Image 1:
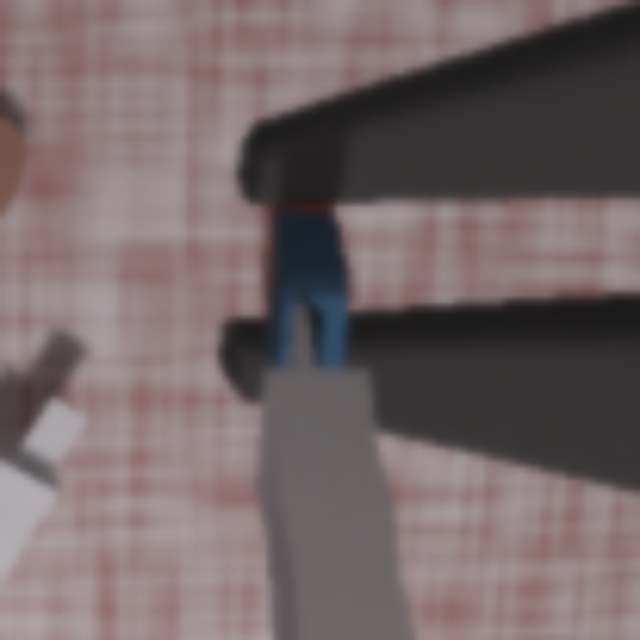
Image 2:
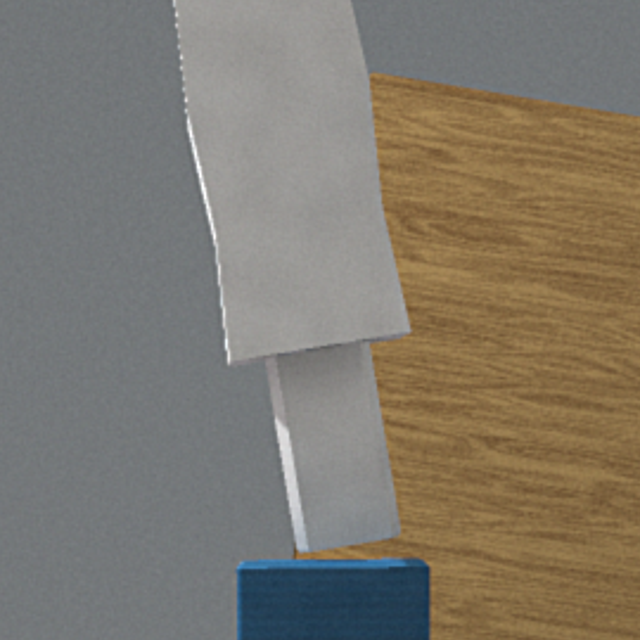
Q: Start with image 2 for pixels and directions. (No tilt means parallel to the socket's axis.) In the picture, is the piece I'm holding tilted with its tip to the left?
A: No
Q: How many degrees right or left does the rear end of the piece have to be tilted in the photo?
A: 9° right.
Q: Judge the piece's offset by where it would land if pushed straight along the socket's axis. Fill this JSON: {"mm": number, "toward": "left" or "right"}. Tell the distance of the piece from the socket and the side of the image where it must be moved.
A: {"mm": 1.1, "toward": "left"}
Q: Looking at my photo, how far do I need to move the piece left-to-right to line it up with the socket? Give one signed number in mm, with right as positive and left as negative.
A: -1.1 mm
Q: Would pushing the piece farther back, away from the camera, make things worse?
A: Yes
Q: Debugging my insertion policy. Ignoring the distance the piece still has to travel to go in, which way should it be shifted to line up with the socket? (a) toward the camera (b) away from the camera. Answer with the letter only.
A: a
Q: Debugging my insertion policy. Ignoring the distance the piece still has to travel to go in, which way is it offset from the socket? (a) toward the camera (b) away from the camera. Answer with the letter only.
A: b
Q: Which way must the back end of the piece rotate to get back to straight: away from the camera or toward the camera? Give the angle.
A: Away from the camera, 2°
